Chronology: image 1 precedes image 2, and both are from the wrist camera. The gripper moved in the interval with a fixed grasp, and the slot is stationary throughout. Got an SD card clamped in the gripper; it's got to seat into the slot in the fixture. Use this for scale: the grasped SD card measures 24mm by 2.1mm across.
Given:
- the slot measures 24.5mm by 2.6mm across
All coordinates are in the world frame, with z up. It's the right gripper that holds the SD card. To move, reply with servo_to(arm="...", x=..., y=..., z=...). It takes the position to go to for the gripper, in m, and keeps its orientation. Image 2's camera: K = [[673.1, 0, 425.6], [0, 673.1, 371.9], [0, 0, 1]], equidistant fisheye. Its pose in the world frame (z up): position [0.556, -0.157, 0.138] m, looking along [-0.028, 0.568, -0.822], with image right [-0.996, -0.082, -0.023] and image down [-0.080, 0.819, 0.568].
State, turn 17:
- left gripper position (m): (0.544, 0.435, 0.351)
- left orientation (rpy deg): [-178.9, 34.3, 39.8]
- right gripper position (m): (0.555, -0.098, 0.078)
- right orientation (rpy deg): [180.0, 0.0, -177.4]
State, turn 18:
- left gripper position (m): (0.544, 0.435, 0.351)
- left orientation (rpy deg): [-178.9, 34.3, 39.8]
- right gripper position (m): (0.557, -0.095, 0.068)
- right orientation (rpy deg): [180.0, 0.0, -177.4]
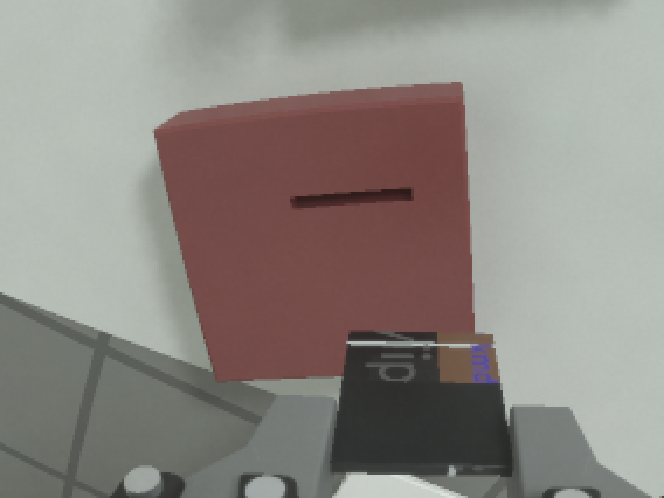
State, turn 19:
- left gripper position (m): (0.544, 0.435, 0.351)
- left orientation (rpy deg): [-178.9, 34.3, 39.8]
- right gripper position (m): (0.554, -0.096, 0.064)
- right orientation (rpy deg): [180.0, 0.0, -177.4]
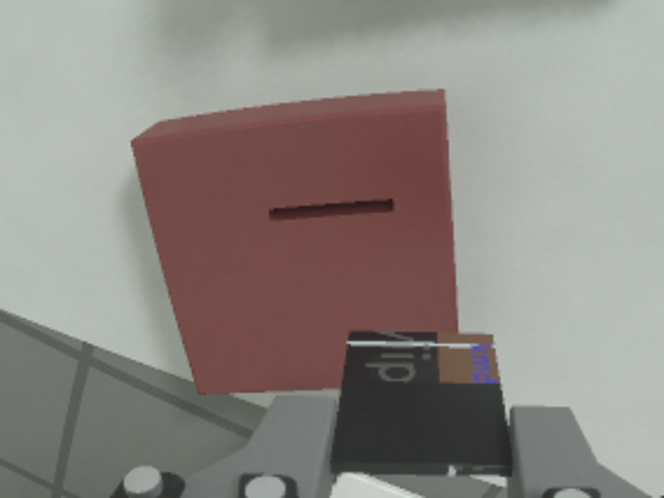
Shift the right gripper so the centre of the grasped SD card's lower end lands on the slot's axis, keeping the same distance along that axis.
servo_to(arm="right", x=0.573, y=-0.108, z=0.064)
